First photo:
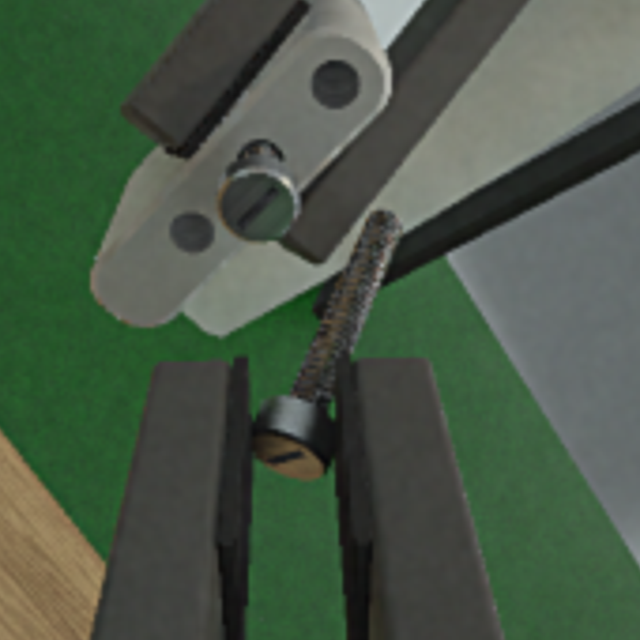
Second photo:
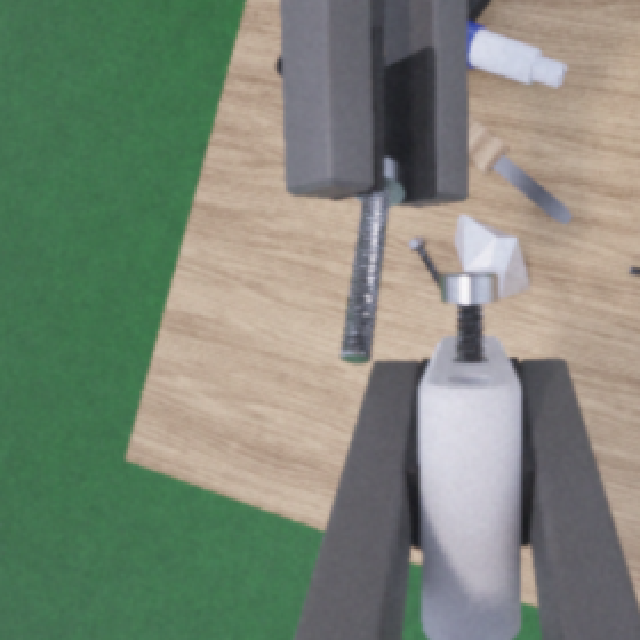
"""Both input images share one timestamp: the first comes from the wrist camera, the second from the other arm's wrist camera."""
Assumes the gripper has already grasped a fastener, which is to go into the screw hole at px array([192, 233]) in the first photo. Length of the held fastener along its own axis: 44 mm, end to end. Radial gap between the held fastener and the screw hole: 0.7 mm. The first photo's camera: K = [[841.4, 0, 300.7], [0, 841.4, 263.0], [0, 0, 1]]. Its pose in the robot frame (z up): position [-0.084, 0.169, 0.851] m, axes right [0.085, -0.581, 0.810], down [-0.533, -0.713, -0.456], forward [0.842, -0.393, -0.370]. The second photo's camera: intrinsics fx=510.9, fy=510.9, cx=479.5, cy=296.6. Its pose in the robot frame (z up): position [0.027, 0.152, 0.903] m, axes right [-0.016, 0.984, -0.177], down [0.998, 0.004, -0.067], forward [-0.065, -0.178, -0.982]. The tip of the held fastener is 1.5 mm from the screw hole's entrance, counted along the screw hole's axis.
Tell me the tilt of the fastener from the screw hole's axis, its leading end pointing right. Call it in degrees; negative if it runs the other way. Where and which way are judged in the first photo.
22
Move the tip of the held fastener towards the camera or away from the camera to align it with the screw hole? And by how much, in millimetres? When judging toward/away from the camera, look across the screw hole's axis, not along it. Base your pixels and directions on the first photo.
2.4 mm away
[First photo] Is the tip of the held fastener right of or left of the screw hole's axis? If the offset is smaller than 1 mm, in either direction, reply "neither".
right
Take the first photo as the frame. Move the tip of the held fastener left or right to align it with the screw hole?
left
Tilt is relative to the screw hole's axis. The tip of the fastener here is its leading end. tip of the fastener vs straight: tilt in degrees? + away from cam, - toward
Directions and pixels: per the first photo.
-22°
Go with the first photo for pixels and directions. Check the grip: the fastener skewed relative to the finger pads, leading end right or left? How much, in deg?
22° right
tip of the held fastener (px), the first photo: x=385, y=221
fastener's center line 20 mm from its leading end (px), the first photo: x=345, y=317
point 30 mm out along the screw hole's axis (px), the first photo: x=169, y=335
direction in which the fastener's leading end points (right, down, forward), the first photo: [0.35, -0.72, 0.60]
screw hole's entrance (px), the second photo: x=470, y=346
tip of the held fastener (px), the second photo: x=355, y=359
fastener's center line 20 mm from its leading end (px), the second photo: x=367, y=264
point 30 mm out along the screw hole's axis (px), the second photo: x=469, y=213
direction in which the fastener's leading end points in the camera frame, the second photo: [-0.01, 0.89, -0.46]
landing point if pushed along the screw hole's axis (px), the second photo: x=355, y=367
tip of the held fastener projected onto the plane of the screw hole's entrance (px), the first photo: x=384, y=217
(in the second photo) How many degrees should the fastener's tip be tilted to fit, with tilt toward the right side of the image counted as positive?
5°
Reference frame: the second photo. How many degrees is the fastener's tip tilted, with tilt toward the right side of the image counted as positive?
-5°
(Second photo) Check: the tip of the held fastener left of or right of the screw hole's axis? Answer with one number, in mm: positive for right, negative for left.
-23.1
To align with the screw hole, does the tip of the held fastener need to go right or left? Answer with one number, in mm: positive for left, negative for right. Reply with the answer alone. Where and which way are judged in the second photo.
-23.1
